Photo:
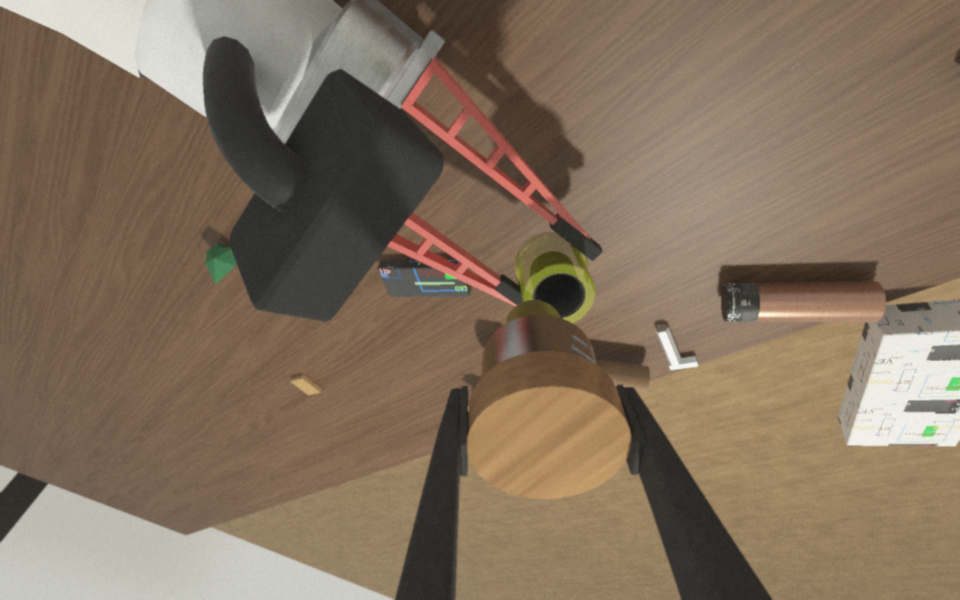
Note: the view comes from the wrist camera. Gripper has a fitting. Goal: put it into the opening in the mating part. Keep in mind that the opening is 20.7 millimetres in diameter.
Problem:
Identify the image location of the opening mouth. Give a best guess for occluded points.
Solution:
(559, 296)
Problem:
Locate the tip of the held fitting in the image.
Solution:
(532, 319)
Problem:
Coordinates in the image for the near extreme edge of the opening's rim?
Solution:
(554, 275)
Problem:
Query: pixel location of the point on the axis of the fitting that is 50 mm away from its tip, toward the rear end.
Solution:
(544, 419)
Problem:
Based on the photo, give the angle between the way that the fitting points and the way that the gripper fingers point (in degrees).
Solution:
3°
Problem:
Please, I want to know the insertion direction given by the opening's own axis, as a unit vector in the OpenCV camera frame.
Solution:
[0.00, -0.51, 0.86]
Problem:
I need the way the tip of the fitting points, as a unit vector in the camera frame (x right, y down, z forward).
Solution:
[0.02, -0.53, 0.85]
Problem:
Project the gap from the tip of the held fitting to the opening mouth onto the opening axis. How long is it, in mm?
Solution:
28 mm
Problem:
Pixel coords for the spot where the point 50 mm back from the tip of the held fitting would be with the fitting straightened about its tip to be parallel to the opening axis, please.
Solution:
(550, 416)
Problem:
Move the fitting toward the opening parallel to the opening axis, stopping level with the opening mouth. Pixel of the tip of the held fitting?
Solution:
(525, 283)
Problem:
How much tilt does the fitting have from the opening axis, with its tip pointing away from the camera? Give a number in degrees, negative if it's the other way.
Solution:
-1
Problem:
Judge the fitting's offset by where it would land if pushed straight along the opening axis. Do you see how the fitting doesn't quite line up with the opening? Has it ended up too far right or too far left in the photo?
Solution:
It's ended up too far left.
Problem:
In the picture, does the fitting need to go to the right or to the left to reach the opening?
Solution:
It needs to go to the right.
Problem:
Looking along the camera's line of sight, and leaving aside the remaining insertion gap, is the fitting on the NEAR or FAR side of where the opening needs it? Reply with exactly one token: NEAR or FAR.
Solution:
NEAR
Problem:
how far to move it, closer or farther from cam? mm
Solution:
farther, 10 mm
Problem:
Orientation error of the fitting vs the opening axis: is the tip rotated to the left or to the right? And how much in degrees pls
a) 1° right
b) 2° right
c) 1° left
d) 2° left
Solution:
b
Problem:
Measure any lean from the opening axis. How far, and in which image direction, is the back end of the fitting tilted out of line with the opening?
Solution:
2° to the left
